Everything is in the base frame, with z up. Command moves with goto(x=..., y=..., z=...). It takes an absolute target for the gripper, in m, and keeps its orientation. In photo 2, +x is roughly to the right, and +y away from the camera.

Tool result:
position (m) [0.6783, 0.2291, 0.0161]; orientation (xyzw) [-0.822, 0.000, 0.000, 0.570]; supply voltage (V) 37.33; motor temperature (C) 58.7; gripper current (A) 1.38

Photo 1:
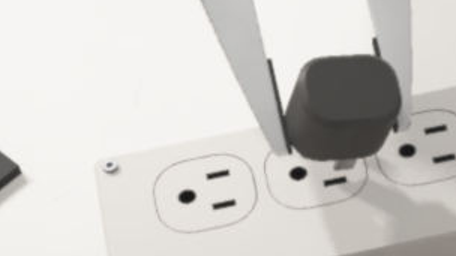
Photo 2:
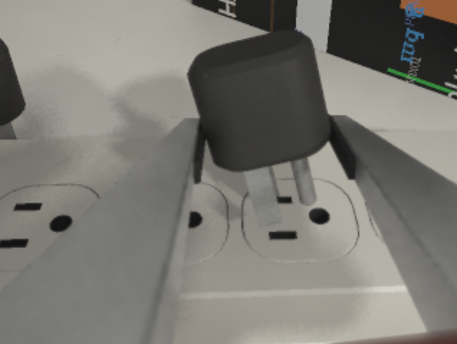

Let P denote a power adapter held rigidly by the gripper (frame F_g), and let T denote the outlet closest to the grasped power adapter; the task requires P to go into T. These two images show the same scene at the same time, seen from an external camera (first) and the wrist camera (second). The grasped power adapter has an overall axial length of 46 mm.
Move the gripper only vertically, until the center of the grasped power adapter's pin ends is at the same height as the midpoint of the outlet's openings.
goto(x=0.6783, y=0.2291, z=0.0098)
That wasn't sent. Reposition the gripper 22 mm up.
goto(x=0.6783, y=0.2291, z=0.0381)
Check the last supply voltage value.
37.33 V
